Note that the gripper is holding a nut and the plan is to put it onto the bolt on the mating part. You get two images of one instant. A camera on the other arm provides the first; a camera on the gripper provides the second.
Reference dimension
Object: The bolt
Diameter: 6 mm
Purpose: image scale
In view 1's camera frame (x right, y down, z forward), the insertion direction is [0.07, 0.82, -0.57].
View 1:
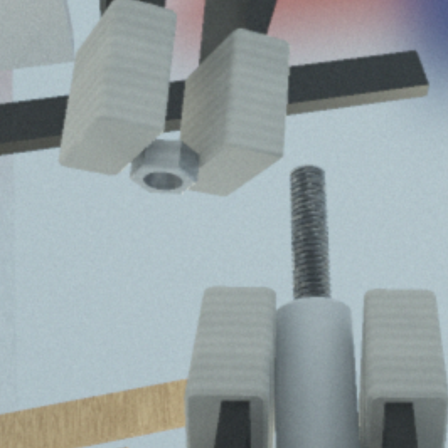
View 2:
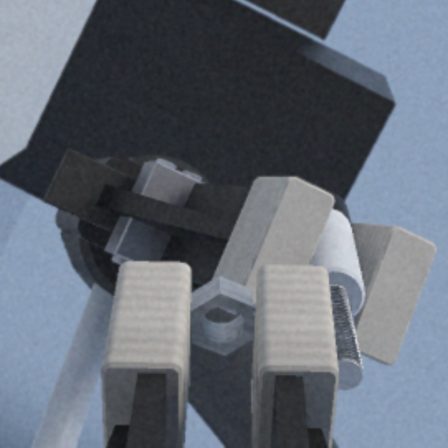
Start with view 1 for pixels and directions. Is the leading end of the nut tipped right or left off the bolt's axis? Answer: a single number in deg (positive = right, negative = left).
-3.7

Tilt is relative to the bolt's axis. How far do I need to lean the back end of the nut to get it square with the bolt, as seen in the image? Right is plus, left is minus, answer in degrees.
-3.7°

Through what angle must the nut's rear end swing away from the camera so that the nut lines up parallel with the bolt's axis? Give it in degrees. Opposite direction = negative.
+0.6

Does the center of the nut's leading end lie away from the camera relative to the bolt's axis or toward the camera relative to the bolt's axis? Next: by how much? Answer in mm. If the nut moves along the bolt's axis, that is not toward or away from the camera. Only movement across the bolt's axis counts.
Away, 3.4 mm
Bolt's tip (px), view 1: (307, 172)
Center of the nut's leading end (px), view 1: (163, 181)
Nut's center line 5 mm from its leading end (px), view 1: (166, 154)
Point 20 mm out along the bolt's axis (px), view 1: (303, 71)
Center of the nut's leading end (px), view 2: (221, 305)
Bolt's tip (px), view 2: (345, 375)
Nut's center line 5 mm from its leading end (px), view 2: (222, 324)
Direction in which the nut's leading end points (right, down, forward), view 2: [-0.08, -0.33, 0.94]
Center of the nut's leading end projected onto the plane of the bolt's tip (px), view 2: (221, 304)
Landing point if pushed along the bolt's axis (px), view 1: (163, 183)
